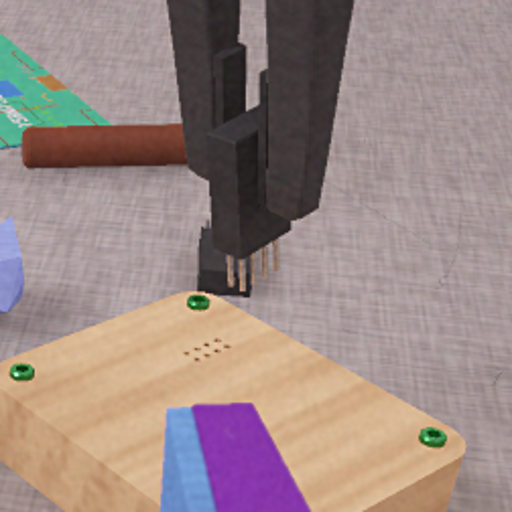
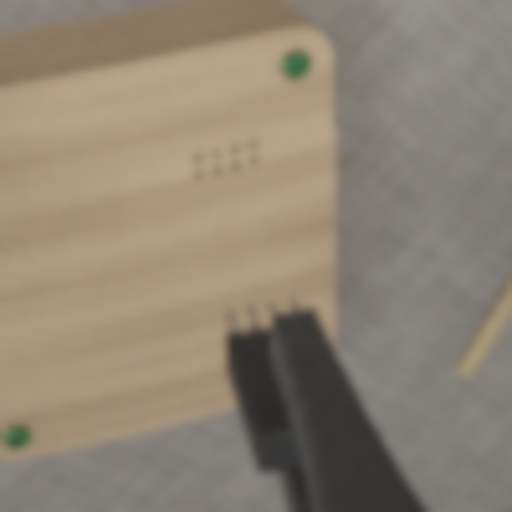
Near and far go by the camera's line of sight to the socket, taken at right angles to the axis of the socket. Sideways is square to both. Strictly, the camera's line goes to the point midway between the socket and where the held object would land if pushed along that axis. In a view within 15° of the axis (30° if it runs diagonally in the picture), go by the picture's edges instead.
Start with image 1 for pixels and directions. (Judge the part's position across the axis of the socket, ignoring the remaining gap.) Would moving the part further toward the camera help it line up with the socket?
No

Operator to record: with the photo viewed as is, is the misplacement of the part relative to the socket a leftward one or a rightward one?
Rightward

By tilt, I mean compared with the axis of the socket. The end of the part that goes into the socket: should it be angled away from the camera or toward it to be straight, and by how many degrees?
Toward the camera, 5.5°

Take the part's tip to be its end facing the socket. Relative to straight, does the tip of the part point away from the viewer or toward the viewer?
away

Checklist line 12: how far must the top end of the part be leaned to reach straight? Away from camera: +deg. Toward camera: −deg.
5.5°

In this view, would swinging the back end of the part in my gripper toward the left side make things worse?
Yes

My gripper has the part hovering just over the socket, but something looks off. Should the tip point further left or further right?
Further left.
